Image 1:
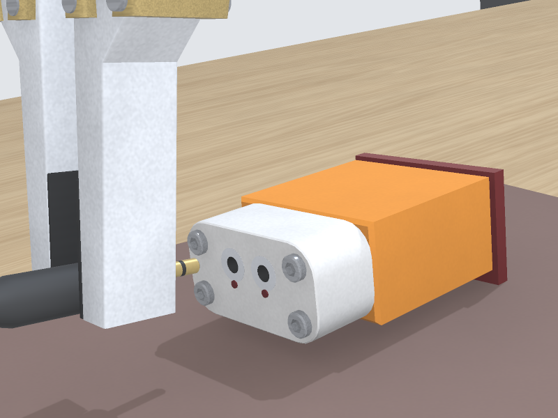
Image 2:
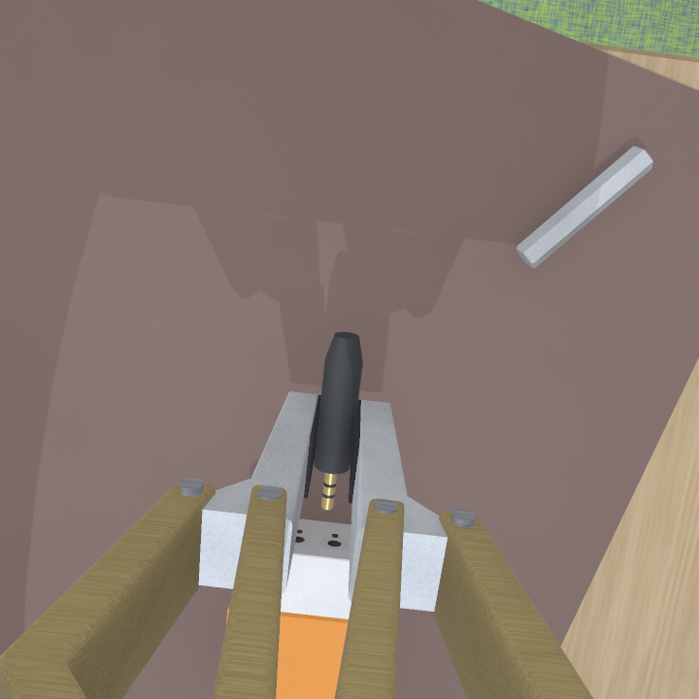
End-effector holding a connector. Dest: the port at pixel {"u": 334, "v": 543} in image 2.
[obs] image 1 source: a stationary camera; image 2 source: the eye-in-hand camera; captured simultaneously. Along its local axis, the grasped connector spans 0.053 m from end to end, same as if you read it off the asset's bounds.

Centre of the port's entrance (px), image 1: (232, 264)
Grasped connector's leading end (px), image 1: (196, 265)
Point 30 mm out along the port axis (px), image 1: (127, 304)
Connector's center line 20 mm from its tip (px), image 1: (121, 279)
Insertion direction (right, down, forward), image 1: [0.73, -0.25, 0.63]
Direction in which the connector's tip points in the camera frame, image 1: [0.74, -0.12, 0.66]
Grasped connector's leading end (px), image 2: (326, 508)
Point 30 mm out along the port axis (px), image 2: (345, 448)
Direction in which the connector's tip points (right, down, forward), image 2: [-0.11, 0.95, 0.30]
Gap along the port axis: 13 mm
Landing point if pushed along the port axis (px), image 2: (322, 549)
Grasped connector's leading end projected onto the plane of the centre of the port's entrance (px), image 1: (239, 249)

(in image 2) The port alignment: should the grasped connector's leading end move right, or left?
Right

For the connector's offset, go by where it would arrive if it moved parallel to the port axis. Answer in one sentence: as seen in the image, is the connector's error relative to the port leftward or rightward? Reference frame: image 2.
Its error is leftward.

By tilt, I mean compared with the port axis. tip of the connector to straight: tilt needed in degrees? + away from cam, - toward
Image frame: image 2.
-8°

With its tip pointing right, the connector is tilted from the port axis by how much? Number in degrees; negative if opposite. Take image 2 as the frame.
0

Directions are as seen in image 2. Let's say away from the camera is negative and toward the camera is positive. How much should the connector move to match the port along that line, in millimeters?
-5 mm
